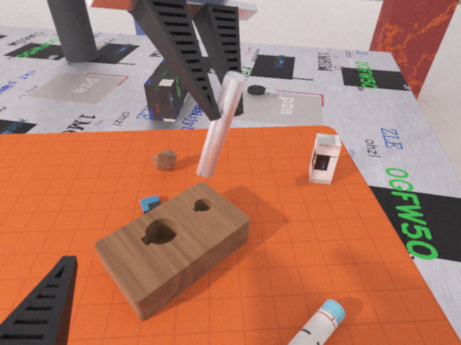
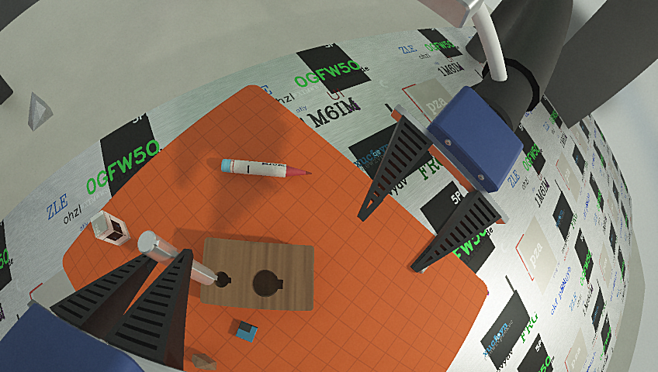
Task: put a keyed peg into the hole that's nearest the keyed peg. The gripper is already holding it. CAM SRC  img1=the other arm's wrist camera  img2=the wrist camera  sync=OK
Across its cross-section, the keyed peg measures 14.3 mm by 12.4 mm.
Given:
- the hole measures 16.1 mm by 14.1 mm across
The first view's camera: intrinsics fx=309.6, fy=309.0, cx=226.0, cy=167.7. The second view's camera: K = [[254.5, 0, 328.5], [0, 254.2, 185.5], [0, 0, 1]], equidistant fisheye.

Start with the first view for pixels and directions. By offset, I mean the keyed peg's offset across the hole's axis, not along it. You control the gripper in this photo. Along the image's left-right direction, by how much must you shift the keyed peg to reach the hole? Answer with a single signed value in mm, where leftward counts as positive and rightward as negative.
+3.5 mm

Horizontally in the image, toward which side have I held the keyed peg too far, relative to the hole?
The right.

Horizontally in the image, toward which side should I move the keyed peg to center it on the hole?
The left.

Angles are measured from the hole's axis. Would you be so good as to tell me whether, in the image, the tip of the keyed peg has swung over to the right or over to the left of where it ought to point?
It has swung 16° over to the left.

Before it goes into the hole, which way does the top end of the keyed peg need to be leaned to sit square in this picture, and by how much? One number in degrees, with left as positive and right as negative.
16°

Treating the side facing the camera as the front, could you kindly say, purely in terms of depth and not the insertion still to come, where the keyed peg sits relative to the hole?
Behind it
